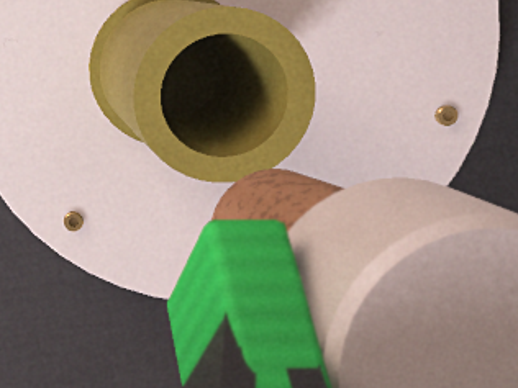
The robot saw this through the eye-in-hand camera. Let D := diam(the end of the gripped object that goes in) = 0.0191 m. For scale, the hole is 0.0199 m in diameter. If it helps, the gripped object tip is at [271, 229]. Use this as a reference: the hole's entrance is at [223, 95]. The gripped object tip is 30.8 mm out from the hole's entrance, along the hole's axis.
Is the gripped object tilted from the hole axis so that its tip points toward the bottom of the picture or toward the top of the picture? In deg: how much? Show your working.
Tip at [271, 229]
30 mm back along its center line: [392, 308]
If it were straight, that would be at [359, 306]
The difference has a component of 2.1 px toward the bottom of the picture
At about 9.59 px/mm, that's 2.1 / 9.59 = 0.2 mm
Its rear end leans asin(0.2 / 30) = 0° that way
So: 0°

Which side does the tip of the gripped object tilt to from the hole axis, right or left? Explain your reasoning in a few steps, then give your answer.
Tip at [271, 229]
30 mm back along its center line: [392, 308]
If it were straight, that would be at [359, 306]
The difference has a component of 34.0 px right
At about 10.32 px/mm, that's 34.0 / 10.32 = 3.3 mm
Its rear end leans asin(3.3 / 30) = 6° that way, so its tip points left
So: left

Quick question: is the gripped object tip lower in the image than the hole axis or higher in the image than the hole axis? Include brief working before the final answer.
Tip at [271, 229], hole at [223, 95]
Gap along the axis ≈ 30.8 mm
Pushed straight in, it lands at [215, 180]
Its miss has a component of 84.6 px toward the bottom of the picture
Scale that way ≈ 6.14 px/mm
Offset = 84.6 / 6.14 = 13.8 mm
So: lower

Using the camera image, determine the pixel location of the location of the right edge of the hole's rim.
[288, 96]

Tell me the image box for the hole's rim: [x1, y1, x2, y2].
[160, 33, 287, 156]

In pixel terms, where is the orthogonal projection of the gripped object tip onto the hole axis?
[282, 125]
